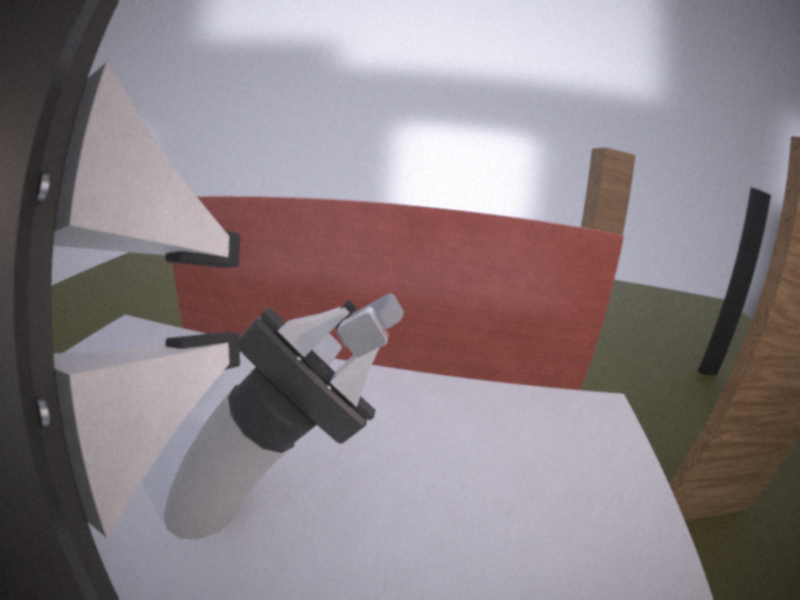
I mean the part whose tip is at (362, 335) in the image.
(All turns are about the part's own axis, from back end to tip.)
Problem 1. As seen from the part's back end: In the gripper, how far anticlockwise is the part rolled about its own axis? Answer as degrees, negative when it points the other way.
14

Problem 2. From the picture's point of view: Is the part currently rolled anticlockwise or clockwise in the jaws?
clockwise
